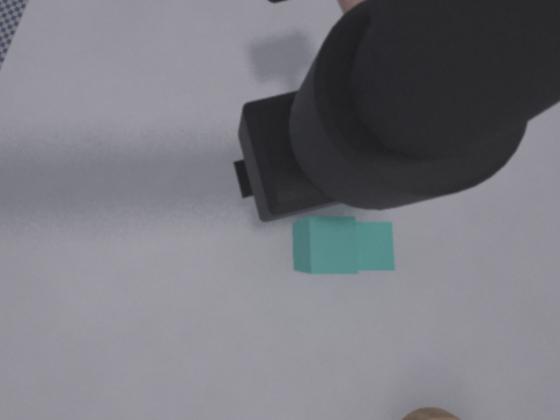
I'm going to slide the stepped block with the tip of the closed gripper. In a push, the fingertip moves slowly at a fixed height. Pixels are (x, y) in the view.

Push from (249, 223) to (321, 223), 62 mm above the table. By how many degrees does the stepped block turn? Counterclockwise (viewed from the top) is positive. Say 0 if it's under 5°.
-13
